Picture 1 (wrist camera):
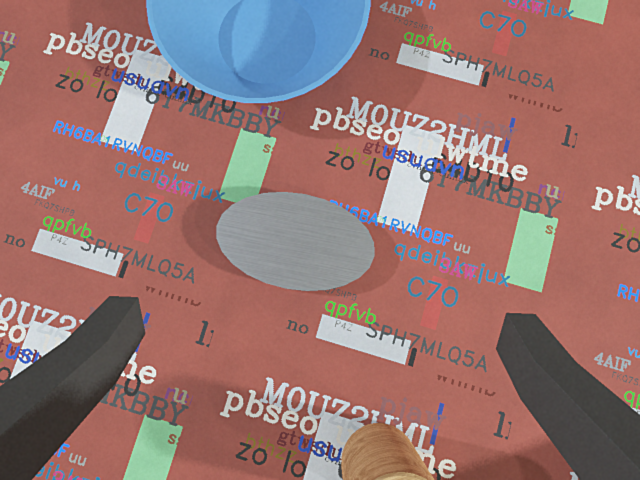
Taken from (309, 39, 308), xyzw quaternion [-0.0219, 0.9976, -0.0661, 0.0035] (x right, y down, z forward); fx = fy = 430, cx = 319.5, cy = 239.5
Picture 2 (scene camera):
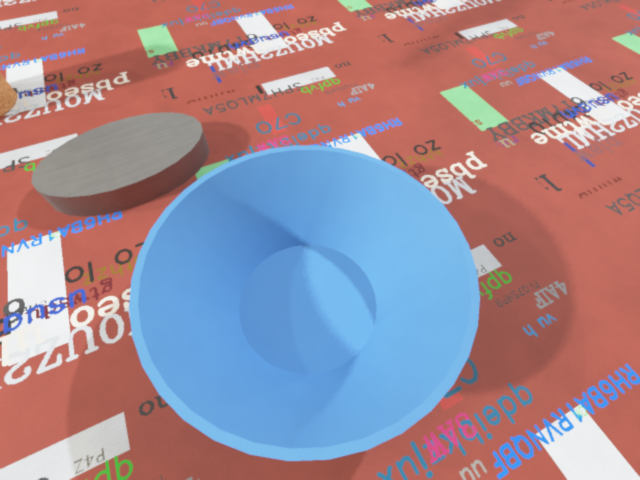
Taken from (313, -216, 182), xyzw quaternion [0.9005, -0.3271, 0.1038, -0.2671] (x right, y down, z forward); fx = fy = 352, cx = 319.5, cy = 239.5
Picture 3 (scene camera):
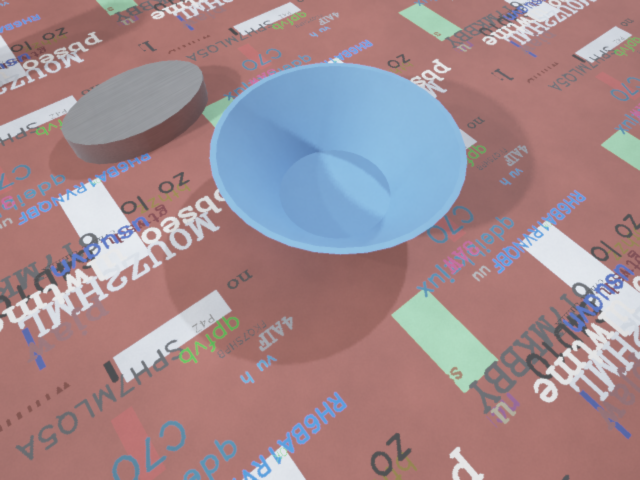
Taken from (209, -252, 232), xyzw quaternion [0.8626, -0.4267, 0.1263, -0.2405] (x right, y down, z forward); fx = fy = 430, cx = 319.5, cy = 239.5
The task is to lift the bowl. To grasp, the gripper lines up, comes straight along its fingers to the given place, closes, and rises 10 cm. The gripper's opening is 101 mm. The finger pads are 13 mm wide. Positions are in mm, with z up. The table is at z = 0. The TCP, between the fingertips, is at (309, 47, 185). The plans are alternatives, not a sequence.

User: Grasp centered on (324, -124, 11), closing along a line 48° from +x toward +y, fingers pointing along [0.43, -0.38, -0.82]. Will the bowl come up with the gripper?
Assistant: No

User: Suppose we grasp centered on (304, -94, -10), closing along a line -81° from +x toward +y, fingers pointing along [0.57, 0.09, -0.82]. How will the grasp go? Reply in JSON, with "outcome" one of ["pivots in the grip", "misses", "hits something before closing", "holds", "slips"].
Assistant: {"outcome": "hits something before closing"}
